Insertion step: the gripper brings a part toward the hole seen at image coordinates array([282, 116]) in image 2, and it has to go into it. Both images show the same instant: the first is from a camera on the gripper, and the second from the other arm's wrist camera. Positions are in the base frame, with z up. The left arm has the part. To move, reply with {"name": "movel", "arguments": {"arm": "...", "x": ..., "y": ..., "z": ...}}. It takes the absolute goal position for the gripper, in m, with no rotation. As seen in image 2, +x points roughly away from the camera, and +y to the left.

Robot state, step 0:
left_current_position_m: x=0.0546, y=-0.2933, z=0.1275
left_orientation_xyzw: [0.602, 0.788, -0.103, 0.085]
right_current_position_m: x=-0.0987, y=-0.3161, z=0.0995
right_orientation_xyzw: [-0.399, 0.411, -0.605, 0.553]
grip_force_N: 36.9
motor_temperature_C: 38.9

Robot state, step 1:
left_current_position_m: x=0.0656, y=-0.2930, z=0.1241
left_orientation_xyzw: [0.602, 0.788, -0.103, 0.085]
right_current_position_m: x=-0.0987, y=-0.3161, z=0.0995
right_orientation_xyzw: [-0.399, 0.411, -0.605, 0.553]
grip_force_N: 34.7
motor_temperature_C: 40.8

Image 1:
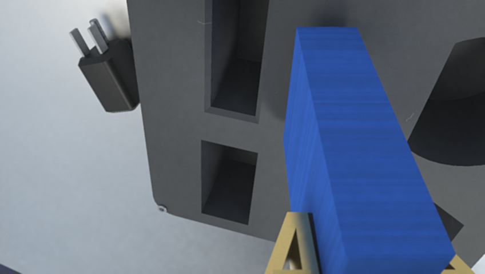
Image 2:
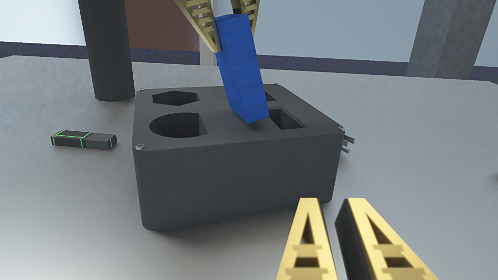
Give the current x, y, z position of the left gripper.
x=0.0656, y=-0.2930, z=0.1241
